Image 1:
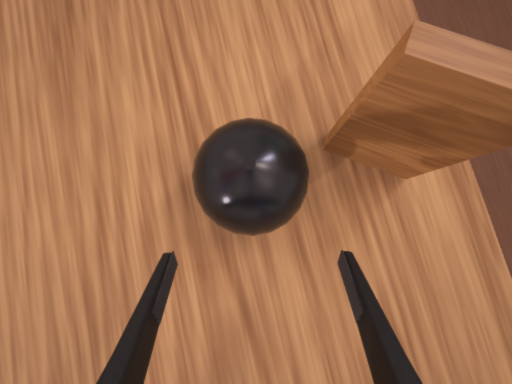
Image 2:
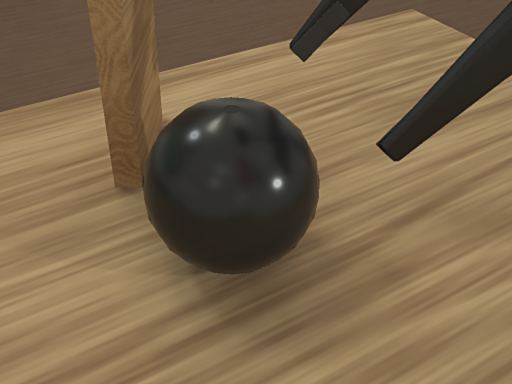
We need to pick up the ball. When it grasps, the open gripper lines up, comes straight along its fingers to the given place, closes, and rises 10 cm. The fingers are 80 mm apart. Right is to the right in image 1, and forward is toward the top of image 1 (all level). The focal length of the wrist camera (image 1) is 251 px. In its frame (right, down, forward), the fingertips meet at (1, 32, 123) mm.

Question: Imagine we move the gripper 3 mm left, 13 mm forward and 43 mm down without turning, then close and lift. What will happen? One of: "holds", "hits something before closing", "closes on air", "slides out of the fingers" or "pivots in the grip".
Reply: slides out of the fingers

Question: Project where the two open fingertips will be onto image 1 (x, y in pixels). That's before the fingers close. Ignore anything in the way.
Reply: (192, 228) and (312, 227)

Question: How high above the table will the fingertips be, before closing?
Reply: 25 mm

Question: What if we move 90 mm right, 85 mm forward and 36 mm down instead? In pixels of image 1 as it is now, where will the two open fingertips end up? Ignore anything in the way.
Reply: (330, 122) and (449, 121)

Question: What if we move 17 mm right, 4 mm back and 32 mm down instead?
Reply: (220, 256) and (350, 256)

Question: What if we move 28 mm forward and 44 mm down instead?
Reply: (198, 206) and (316, 205)

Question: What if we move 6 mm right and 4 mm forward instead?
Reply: (189, 249) and (351, 248)

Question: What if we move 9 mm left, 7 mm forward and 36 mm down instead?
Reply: (179, 239) and (305, 238)

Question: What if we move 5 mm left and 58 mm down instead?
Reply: (194, 247) and (306, 246)

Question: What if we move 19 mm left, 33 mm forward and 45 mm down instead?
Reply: (171, 200) and (288, 199)

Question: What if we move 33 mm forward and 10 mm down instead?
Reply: (184, 193) and (330, 192)
